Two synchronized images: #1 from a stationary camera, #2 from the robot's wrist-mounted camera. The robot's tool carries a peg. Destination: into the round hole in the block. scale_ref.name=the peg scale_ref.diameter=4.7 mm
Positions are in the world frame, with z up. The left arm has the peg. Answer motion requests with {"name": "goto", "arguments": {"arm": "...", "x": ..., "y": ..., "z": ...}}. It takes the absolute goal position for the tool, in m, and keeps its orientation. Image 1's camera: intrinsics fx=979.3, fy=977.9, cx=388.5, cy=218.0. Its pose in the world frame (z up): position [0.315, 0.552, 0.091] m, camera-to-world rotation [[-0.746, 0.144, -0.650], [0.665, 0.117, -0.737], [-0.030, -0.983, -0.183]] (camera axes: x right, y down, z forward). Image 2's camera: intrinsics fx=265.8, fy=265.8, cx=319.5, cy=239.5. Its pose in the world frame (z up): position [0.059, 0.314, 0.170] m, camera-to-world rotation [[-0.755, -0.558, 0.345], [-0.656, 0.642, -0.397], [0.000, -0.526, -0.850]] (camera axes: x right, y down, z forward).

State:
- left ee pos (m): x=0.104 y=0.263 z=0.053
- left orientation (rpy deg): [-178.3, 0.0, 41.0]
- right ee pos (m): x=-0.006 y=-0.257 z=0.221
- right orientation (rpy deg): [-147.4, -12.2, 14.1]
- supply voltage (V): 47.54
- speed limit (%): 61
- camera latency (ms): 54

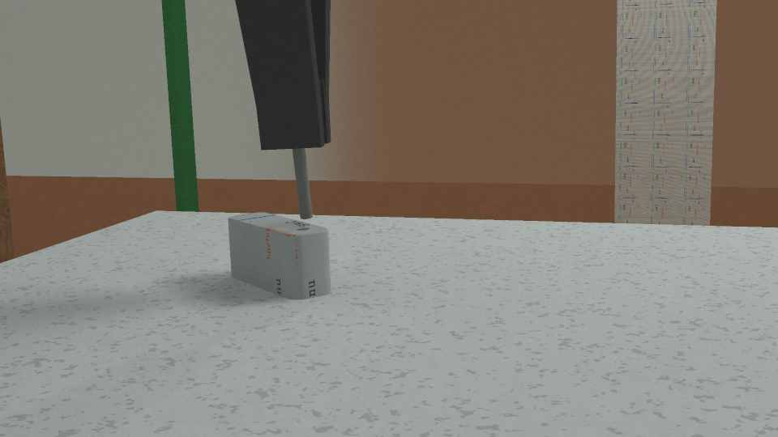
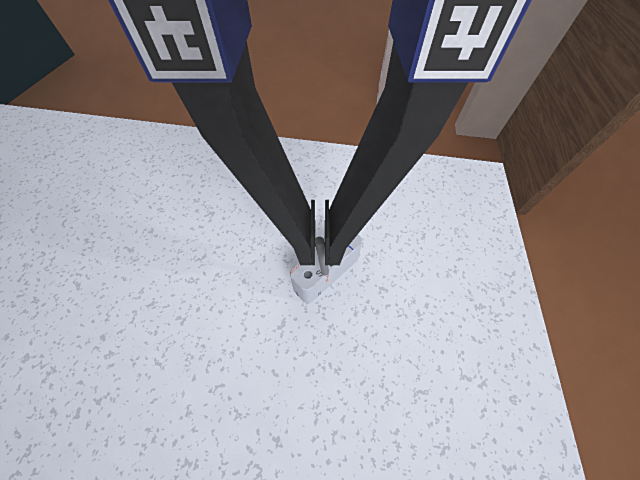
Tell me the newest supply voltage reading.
47.54 V
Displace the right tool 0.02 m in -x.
{"name": "goto", "arguments": {"arm": "right", "x": -0.026, "y": -0.257, "z": 0.221}}
